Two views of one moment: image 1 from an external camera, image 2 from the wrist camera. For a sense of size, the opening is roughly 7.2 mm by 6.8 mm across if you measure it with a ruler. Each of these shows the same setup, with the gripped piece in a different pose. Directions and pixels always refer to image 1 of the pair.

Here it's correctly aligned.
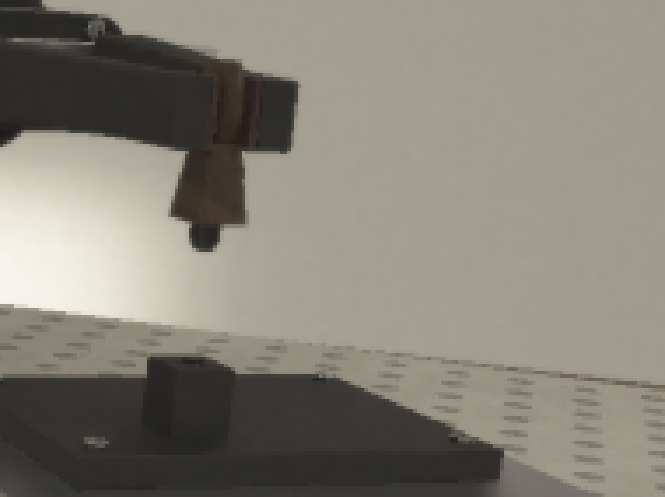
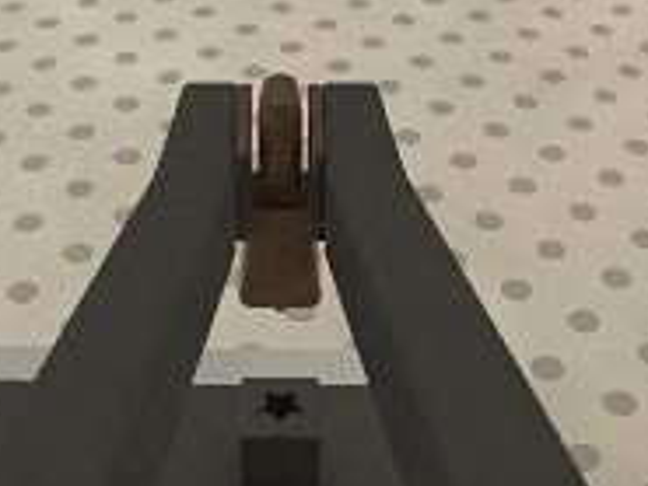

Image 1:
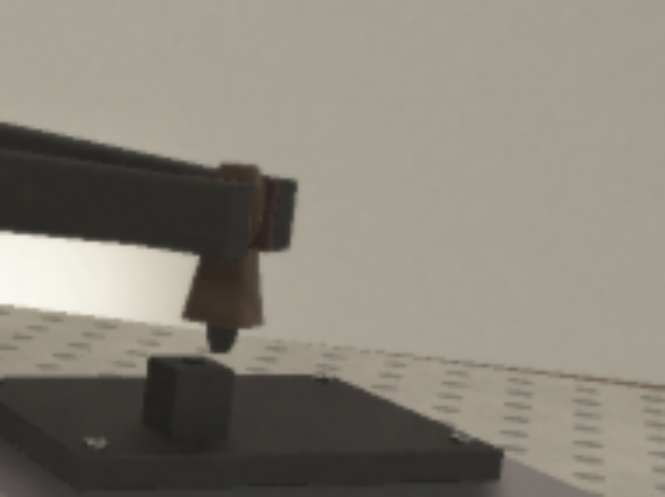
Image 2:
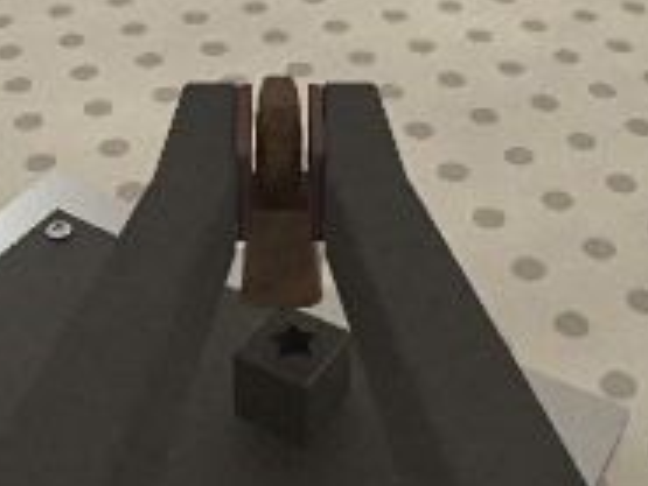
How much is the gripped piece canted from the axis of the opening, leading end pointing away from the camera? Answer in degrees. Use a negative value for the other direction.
-1
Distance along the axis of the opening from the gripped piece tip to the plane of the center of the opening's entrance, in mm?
3 mm

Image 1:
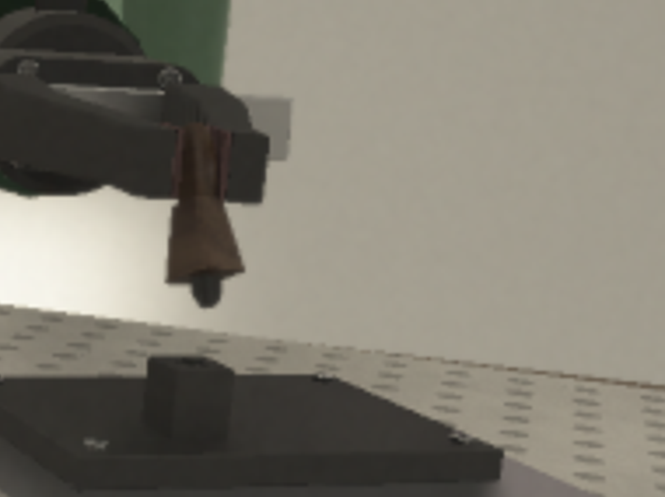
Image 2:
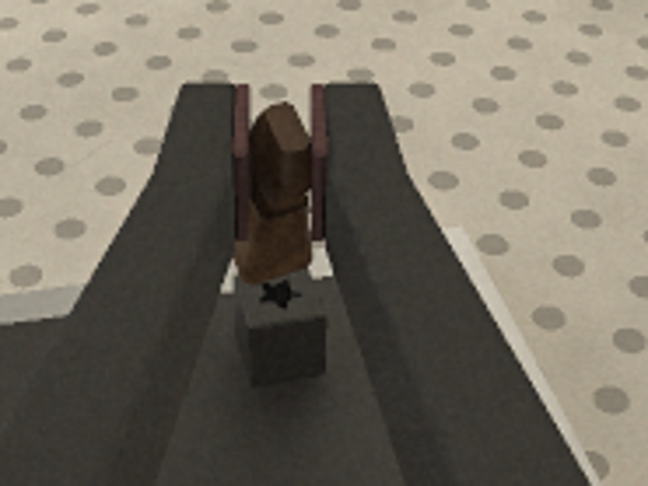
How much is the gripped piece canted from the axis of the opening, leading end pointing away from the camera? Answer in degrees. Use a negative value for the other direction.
-21
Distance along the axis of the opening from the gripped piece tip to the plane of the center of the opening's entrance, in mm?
10 mm

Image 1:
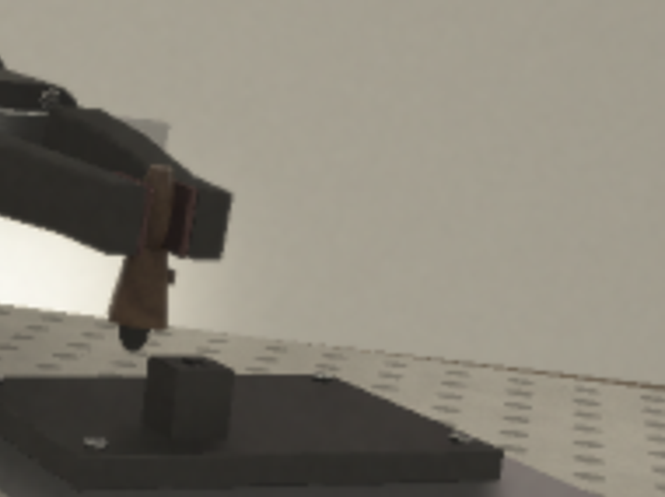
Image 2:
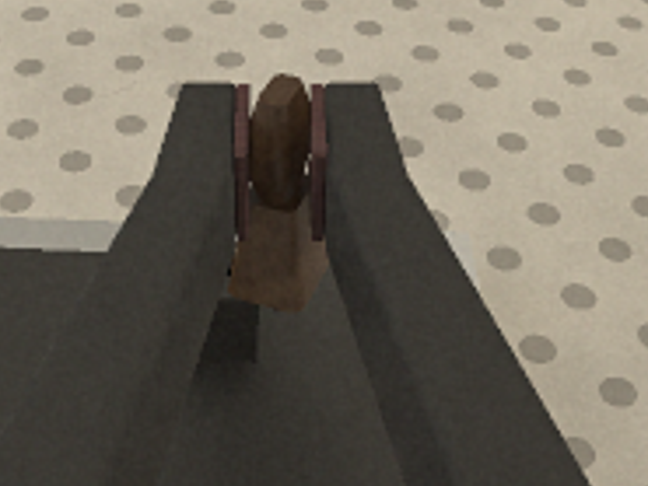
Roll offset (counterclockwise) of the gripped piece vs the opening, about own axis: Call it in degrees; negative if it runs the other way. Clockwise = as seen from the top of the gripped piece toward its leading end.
-22
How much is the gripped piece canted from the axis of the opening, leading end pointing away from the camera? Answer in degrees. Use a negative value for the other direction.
1
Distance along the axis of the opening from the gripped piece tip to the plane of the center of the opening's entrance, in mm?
1 mm
